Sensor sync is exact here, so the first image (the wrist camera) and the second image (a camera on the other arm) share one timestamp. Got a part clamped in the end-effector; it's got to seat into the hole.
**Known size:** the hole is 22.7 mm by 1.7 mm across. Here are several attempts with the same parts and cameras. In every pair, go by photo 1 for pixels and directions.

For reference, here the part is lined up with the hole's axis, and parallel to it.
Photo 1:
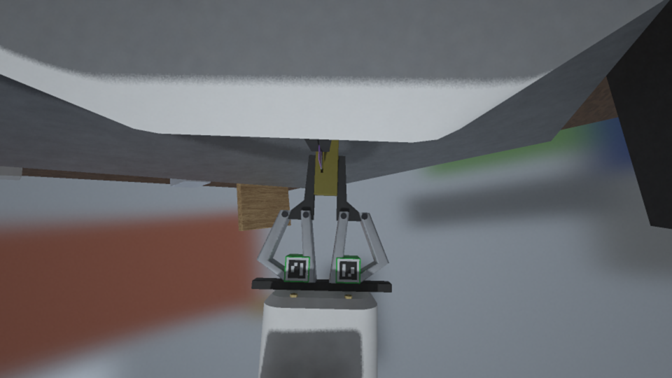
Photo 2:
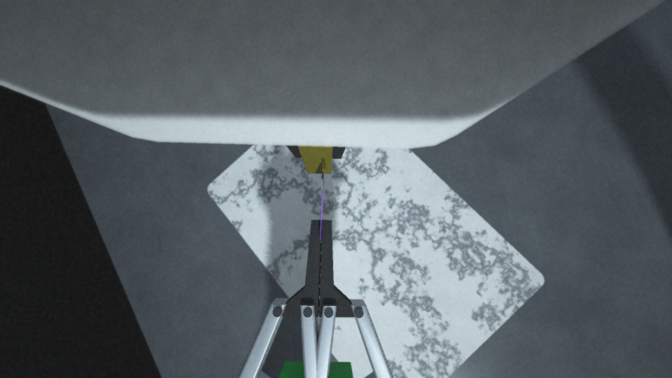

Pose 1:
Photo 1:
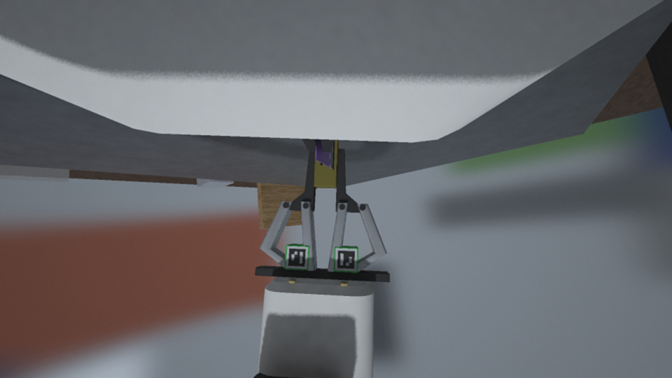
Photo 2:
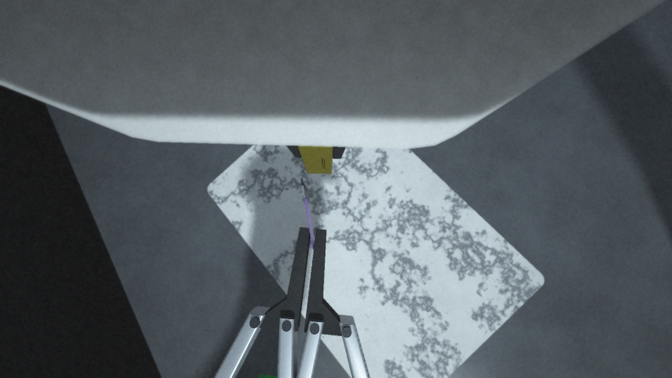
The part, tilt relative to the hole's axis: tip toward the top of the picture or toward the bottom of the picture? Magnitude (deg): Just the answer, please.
0 deg
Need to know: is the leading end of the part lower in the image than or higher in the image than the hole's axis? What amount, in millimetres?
lower, 6 mm
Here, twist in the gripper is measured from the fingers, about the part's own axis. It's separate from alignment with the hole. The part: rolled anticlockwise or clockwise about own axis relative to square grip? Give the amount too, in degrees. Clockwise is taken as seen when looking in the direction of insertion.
0 deg
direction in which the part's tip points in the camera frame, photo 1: [0.27, 0.09, 0.96]

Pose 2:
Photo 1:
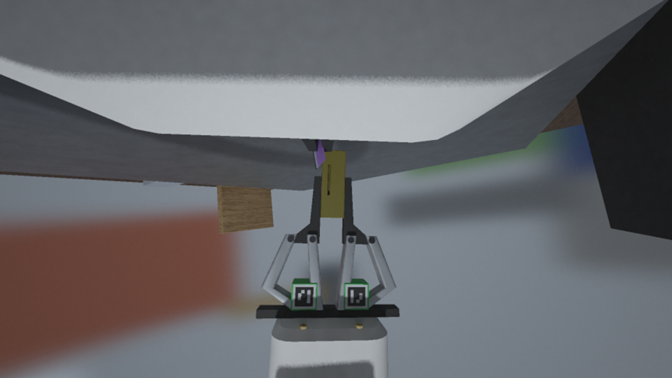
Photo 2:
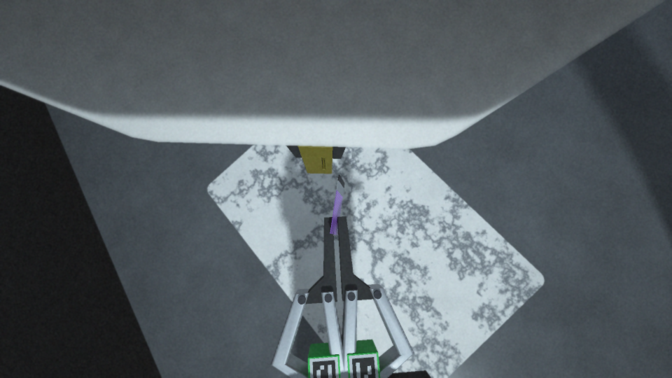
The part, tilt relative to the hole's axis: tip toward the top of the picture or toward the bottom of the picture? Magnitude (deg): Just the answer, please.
0 deg
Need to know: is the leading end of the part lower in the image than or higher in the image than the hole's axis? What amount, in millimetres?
higher, 17 mm
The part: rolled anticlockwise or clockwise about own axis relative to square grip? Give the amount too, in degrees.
anticlockwise, 12 deg
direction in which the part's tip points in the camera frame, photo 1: [-0.22, 0.09, 0.97]

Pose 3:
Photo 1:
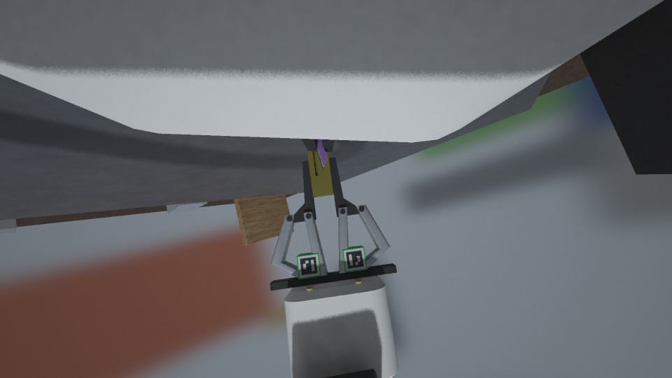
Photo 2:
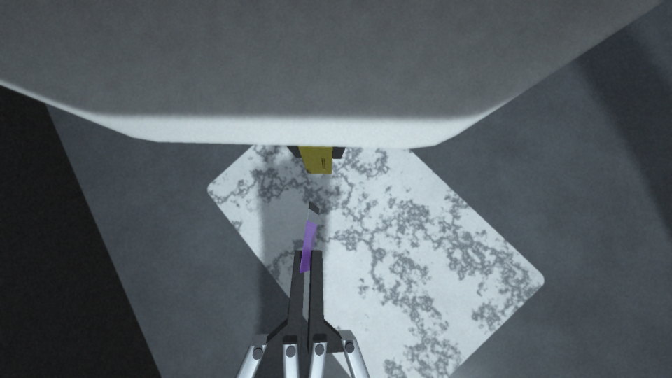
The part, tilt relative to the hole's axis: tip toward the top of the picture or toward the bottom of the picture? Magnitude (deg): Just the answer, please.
up, 1 deg
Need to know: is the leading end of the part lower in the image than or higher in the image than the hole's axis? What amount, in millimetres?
higher, 1 mm
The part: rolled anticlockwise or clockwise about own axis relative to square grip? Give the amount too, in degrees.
anticlockwise, 20 deg
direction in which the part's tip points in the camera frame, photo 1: [-0.12, 0.08, 0.99]

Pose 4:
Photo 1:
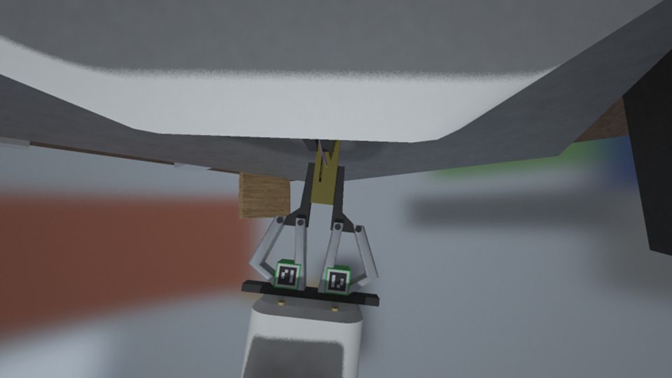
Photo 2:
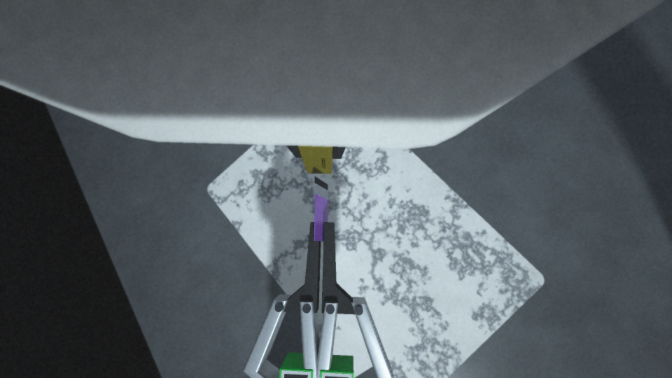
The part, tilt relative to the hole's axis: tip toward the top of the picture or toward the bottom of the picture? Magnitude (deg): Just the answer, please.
up, 1 deg
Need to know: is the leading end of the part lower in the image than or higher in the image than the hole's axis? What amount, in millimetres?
higher, 8 mm
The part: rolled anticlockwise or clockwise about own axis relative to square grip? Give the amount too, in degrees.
anticlockwise, 14 deg
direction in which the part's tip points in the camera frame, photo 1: [0.02, 0.06, 1.00]

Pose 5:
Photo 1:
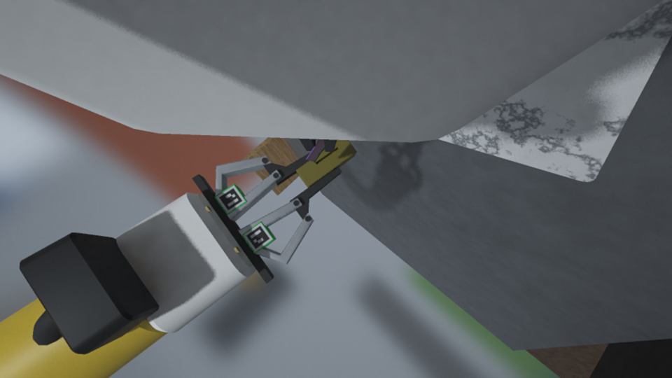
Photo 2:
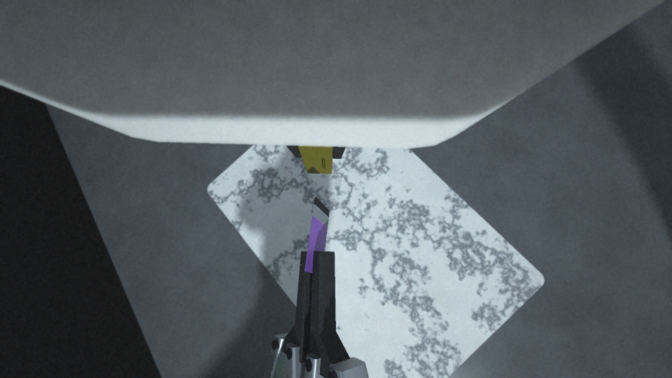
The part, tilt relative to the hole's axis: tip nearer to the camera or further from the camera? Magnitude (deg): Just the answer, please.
further, 12 deg
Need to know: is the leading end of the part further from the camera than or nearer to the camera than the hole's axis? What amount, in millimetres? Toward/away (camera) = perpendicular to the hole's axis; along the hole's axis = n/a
nearer, 3 mm
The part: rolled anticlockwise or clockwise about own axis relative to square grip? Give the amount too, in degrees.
clockwise, 32 deg
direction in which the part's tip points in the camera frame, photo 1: [0.04, -0.04, 1.00]
